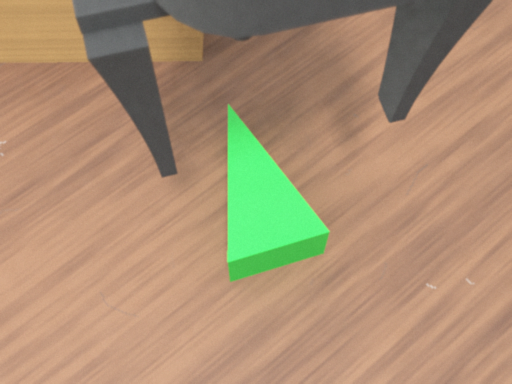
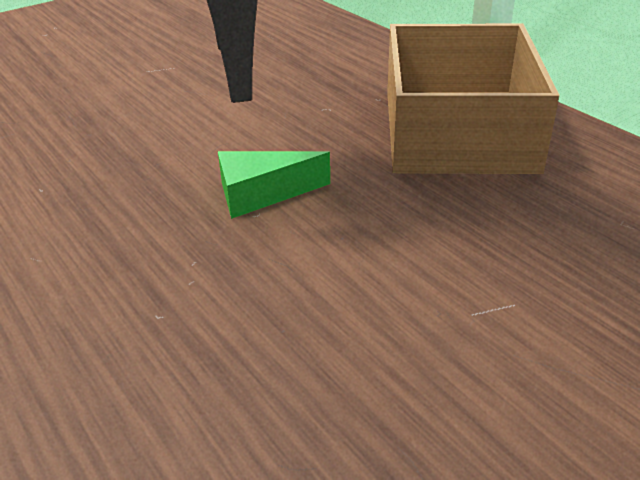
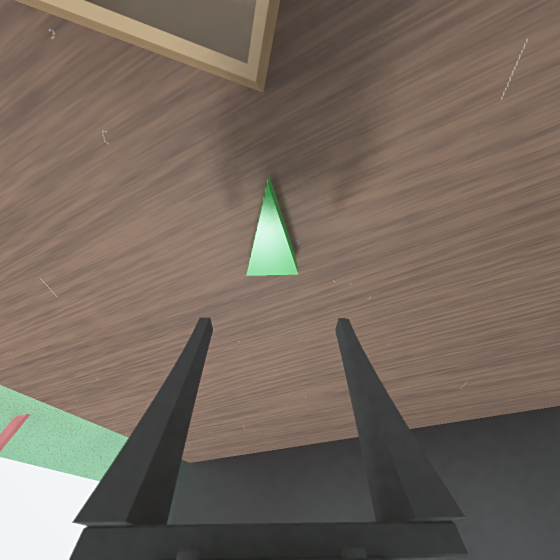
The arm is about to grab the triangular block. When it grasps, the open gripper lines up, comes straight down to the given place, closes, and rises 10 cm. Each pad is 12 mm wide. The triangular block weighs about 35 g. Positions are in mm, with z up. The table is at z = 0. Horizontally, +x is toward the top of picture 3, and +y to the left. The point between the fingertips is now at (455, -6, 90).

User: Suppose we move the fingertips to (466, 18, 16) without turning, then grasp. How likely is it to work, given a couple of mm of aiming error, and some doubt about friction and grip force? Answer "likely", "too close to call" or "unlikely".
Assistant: unlikely

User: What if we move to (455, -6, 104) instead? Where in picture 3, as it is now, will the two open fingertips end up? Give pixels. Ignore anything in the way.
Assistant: (205, 344) and (342, 344)

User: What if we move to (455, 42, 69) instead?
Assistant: (142, 298) and (254, 299)

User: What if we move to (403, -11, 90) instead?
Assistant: (233, 373) and (332, 373)

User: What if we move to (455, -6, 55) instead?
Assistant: (223, 283) and (325, 284)

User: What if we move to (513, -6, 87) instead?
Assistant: (186, 221) and (357, 224)

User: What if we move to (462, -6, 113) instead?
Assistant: (196, 351) and (350, 352)

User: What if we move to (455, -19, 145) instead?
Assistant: (211, 442) and (406, 440)
